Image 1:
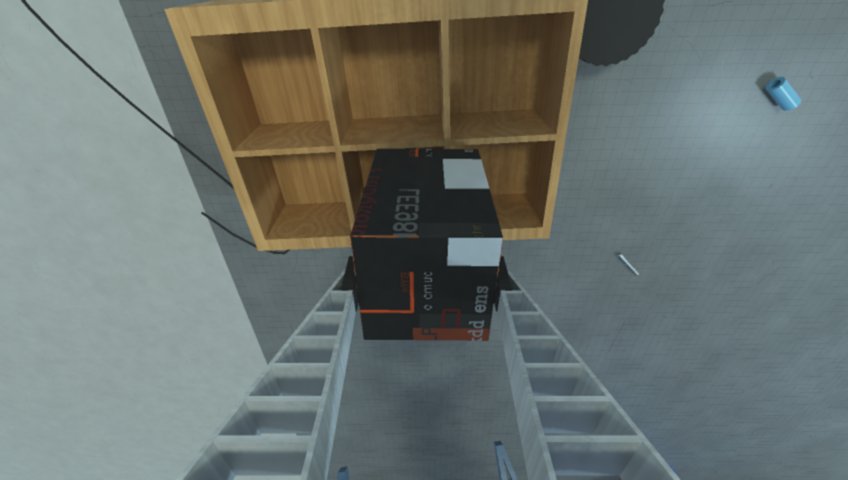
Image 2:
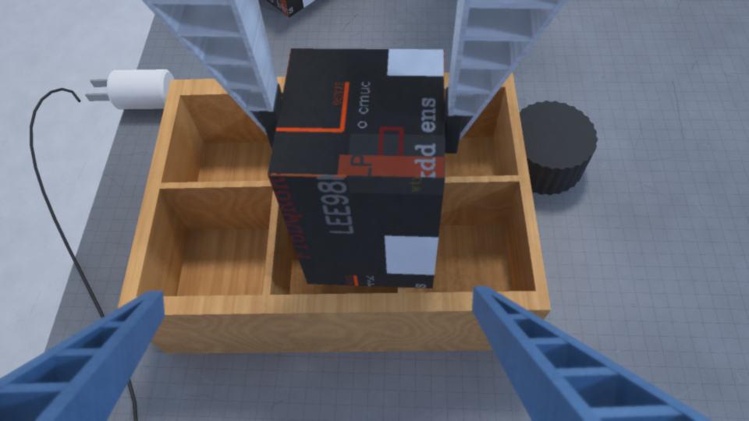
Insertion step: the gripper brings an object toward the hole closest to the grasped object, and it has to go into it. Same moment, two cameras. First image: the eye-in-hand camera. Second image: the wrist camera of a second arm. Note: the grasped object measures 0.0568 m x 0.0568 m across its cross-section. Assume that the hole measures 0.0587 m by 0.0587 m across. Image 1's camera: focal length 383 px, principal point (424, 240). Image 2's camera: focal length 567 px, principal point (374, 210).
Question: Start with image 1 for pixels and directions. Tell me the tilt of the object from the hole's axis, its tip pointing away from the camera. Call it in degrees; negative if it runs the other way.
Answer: 1

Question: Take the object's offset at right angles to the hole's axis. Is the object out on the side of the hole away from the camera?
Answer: No

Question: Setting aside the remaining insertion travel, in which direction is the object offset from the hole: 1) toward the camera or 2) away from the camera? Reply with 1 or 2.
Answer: 1

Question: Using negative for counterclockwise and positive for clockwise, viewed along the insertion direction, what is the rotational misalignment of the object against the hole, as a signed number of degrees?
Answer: +3°

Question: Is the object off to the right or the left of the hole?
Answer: It's off to the right.
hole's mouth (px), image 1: (397, 194)
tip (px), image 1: (427, 193)
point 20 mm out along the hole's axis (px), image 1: (395, 211)
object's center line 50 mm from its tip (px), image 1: (426, 240)
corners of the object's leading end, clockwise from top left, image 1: (377, 148), (478, 148), (471, 233), (383, 232)
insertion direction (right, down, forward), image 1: [0.00, -0.58, 0.81]
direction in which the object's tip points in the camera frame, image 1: [0.01, -0.57, 0.82]
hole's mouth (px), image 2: (335, 236)
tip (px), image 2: (373, 231)
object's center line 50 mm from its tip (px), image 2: (367, 171)
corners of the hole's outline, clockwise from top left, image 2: (280, 186), (395, 183), (398, 292), (269, 294)
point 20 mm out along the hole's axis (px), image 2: (331, 216)
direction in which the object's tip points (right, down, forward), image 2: [0.04, 0.51, 0.86]
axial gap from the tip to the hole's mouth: 2.8 mm
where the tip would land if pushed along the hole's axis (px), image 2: (373, 234)
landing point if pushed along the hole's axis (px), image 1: (427, 191)
